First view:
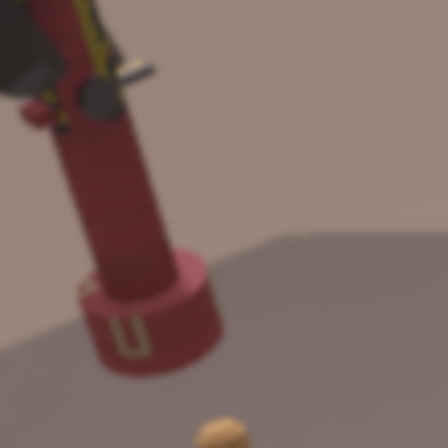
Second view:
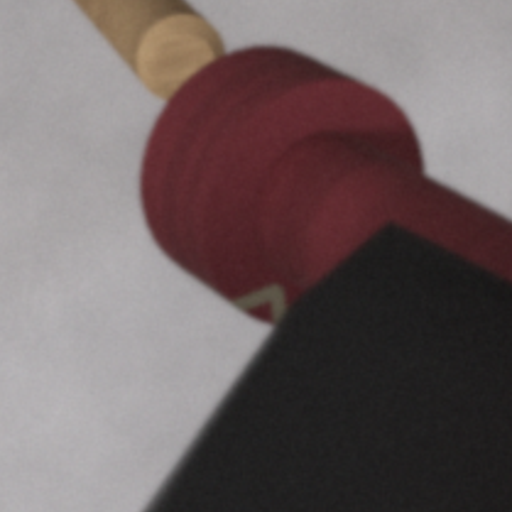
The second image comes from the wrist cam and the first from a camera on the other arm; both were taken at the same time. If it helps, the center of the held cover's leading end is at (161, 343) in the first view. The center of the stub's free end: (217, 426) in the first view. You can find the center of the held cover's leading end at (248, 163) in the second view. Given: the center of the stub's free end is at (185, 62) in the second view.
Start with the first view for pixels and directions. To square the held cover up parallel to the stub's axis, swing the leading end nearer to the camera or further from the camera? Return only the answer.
Nearer
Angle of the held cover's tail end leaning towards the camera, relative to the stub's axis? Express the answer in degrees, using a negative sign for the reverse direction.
14.7
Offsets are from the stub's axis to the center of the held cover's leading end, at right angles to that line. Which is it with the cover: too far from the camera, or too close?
Too close to the camera, 1.8 mm.
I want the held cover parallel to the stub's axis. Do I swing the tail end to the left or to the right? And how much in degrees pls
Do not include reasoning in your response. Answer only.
1.0° left
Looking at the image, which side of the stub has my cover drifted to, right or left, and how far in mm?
Left, 3.3 mm
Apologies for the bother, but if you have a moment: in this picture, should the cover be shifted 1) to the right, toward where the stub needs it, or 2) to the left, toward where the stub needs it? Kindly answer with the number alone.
1
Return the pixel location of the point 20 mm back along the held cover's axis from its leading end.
(115, 200)
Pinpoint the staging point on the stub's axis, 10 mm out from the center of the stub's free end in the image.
(193, 354)
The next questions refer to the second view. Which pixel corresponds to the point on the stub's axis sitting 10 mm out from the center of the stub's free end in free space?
(220, 100)
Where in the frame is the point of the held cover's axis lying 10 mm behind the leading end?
(327, 210)
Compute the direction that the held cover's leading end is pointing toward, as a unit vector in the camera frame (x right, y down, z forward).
[-0.56, -0.24, 0.79]
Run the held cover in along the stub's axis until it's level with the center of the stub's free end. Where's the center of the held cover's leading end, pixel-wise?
(200, 110)
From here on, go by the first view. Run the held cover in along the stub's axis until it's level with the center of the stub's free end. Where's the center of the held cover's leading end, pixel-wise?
(194, 437)
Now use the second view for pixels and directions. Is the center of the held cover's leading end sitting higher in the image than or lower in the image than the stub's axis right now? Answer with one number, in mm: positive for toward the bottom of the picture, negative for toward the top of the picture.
3.6
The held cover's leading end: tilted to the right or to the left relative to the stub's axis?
Left
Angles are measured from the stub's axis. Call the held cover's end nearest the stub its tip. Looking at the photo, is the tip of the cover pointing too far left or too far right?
It's pointing too far left.
